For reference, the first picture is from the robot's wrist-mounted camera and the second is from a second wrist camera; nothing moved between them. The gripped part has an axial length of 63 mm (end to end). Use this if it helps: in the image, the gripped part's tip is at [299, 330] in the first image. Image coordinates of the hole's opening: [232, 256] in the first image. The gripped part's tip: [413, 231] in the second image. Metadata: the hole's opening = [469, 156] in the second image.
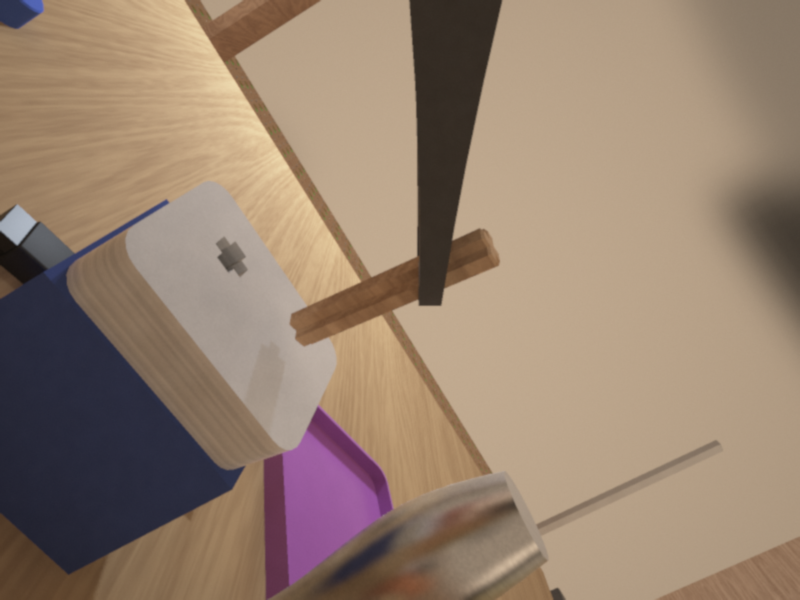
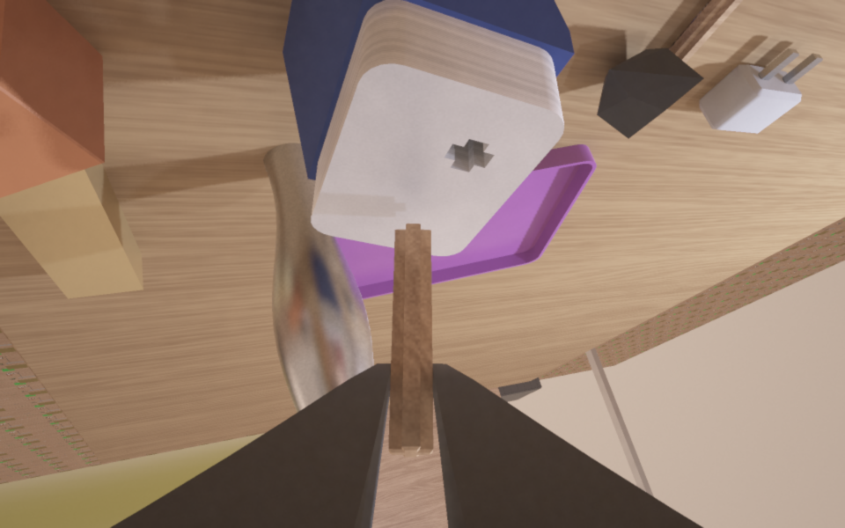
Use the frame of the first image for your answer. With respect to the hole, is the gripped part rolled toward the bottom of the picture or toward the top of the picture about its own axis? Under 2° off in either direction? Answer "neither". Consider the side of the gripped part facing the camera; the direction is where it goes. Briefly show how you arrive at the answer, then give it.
Across its leading end, its midline runs from [289, 321] to [309, 338]
Matched to the hole, that would run from [291, 317] to [308, 341]
So it's rolled about 20° toward the bottom of the picture
So: down
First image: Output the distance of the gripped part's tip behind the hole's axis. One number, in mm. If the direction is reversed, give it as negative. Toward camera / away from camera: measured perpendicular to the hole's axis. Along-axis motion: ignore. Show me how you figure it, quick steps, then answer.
The first image: leading end at [299, 330], hole at [232, 256]
The second image: leading end at [413, 231], hole at [469, 156]
Let g be the gap along the axis, d the offset away from the first image's camera, and s the offset downward in the first image
s ≈ 28.2 mm
In the first image it looks 6.2 mm out along the axis: 0.82 g + 0.57 d - 0.06 s = 6.2
In the second image it looks -17.8 mm across the axis (right is positive): 0.75 d - 0.67 s = -17.8
Solving: g = 8.6 mm, d = 1.5 mm
So: 1.5
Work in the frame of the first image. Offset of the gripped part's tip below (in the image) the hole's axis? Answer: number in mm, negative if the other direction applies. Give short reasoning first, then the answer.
Leading end at [299, 330], hole at [232, 256]
Gap along the axis ≈ 8.6 mm
Pushed straight in, it lands at [277, 339]
Its miss has a component of 94.4 px toward the bottom of the picture
Scale that way ≈ 3.35 px/mm
Offset = 94.4 / 3.35 = 28.2 mm
So: 28.2
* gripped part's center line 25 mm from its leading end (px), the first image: [369, 299]
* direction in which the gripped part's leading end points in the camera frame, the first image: [-0.85, 0.36, 0.37]
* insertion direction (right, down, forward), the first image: [-0.85, 0.36, 0.37]
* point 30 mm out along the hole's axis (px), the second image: [474, 253]
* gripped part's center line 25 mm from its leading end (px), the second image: [412, 308]
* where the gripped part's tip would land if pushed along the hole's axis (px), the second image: [413, 208]
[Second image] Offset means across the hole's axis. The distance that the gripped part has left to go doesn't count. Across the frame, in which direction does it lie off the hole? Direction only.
left
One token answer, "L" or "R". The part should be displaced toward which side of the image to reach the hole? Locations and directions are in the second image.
R
